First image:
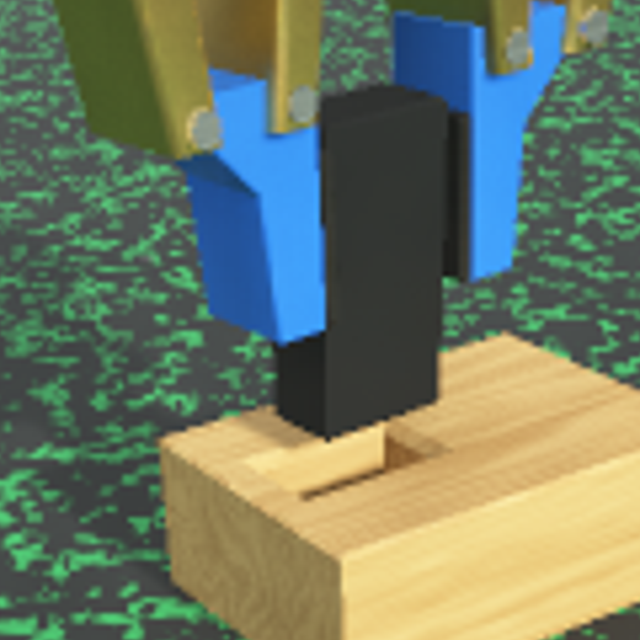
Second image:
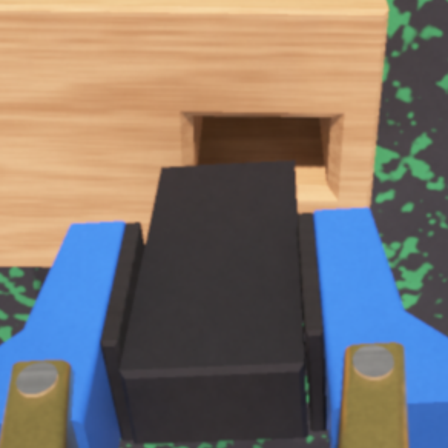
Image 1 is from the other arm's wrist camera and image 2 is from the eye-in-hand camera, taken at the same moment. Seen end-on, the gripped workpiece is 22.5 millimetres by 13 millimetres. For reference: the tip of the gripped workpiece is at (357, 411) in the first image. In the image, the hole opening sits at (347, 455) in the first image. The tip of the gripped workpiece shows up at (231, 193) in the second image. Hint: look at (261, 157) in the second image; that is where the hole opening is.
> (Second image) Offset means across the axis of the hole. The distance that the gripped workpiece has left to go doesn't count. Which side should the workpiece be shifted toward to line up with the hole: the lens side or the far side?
the lens side
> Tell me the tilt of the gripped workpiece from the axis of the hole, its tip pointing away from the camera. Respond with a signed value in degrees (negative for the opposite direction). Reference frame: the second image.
1.2
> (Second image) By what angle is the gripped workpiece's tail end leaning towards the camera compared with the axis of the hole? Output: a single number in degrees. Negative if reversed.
1.2
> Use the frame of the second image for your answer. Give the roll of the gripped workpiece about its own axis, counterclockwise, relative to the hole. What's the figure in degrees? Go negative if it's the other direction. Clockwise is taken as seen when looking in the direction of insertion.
4.6
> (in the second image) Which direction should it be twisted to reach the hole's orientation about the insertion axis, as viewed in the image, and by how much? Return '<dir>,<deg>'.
clockwise,4.6
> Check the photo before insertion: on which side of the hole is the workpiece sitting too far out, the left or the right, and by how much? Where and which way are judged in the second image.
The left, 5.0 mm
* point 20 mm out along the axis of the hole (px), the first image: (343, 329)
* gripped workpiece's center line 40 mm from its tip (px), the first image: (356, 144)
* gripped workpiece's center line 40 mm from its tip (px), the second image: (218, 374)
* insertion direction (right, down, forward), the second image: [0.00, -0.49, 0.87]
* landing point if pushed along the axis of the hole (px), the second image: (232, 178)
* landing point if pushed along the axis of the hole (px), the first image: (358, 438)
